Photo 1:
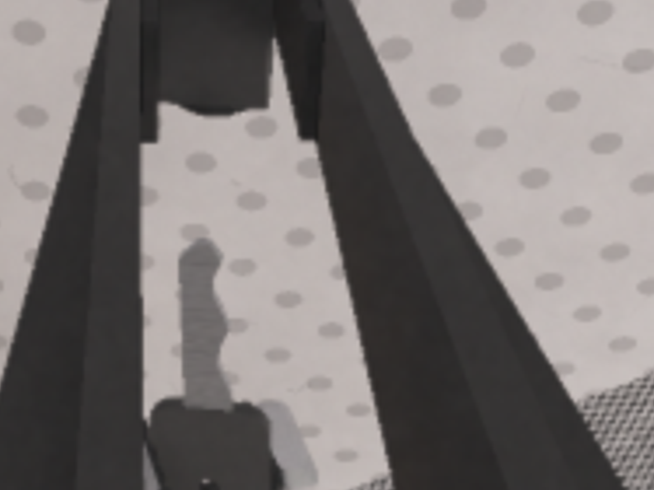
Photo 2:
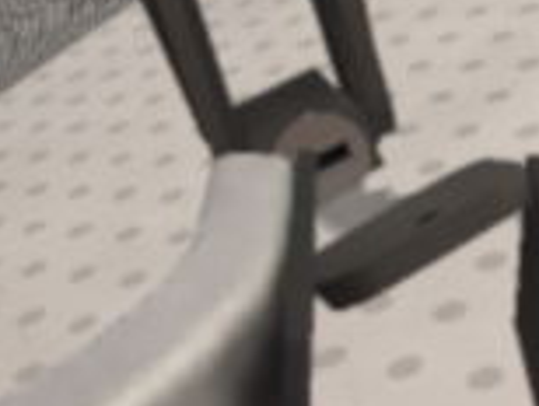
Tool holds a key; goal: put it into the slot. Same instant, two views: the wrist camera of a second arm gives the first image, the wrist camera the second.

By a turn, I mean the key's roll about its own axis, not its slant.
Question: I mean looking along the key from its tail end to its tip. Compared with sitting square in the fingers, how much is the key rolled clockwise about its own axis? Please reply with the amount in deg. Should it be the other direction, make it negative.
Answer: -31
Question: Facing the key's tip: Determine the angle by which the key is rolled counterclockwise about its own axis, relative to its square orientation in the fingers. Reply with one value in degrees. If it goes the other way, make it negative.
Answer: -31
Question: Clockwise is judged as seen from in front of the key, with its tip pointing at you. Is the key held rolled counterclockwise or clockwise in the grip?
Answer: clockwise
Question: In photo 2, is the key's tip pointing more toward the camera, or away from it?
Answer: away
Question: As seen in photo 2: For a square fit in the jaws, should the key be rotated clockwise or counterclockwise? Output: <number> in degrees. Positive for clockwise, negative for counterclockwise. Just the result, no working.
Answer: 31
